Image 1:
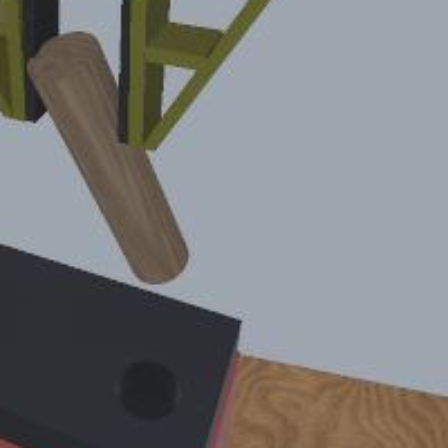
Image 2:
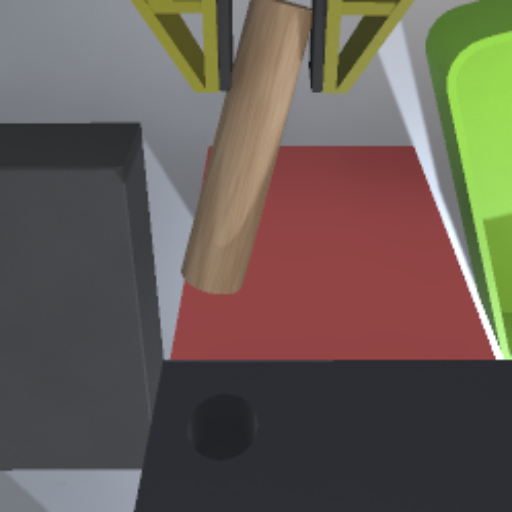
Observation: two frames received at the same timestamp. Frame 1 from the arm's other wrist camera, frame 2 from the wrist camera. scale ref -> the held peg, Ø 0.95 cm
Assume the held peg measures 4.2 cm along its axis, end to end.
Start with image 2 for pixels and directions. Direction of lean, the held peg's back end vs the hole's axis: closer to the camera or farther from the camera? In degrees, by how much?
Farther, 14 degrees
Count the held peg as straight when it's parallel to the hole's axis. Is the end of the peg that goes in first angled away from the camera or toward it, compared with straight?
toward
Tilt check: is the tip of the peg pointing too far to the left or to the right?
left
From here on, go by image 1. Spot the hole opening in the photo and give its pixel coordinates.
(148, 389)
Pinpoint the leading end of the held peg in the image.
(159, 258)
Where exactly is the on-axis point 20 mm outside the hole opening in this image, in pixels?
(152, 312)
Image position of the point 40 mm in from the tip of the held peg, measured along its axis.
(69, 70)
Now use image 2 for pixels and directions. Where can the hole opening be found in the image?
(222, 425)
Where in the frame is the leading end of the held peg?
(212, 276)
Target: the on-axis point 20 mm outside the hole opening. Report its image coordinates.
(218, 336)
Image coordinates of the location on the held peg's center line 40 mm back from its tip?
(279, 18)
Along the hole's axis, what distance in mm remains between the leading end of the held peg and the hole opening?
32.3 mm
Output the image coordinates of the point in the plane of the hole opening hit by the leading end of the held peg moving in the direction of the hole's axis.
(219, 427)
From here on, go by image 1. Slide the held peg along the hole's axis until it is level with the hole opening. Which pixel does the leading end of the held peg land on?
(151, 388)
